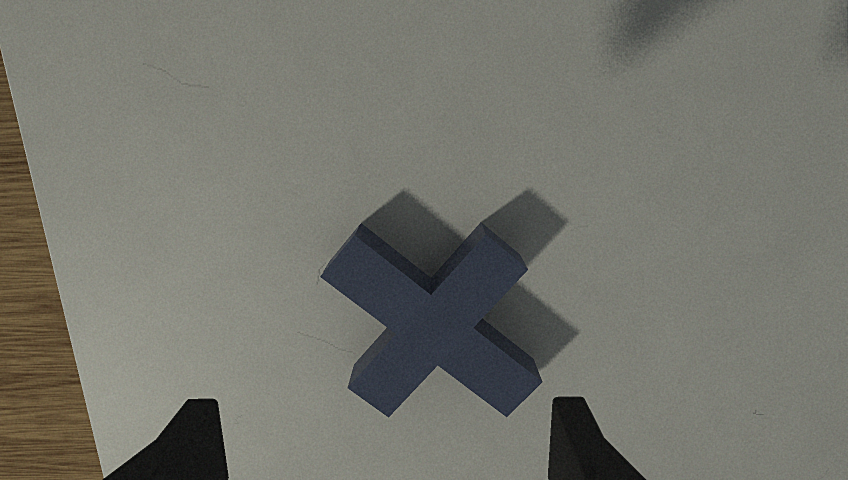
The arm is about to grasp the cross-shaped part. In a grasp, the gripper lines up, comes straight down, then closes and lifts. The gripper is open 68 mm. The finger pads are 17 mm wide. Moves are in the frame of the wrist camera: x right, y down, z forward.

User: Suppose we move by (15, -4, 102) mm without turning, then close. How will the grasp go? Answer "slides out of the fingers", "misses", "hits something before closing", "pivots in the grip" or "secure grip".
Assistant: secure grip
